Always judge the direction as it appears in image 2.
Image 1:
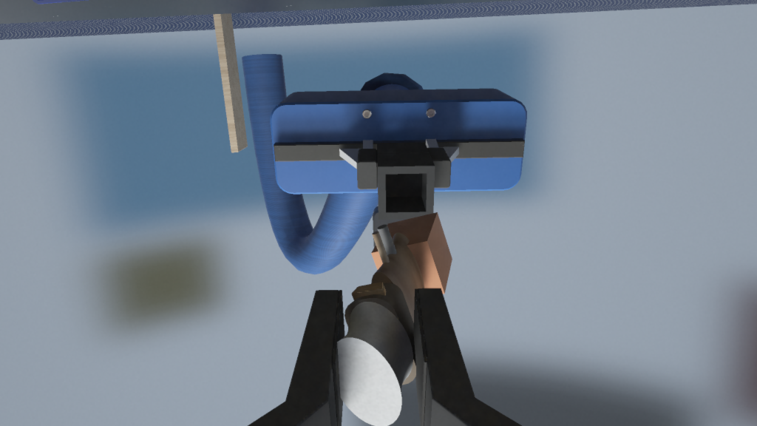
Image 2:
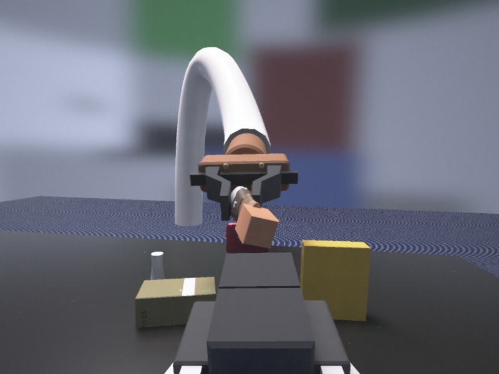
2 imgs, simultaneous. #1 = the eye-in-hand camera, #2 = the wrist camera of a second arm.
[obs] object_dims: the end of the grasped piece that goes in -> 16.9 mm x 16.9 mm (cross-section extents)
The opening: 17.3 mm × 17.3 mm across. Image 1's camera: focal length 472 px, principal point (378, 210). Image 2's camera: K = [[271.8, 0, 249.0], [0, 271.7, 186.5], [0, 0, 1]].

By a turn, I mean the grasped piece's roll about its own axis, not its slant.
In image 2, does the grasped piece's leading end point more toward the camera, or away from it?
toward

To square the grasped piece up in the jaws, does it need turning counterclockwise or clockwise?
counterclockwise
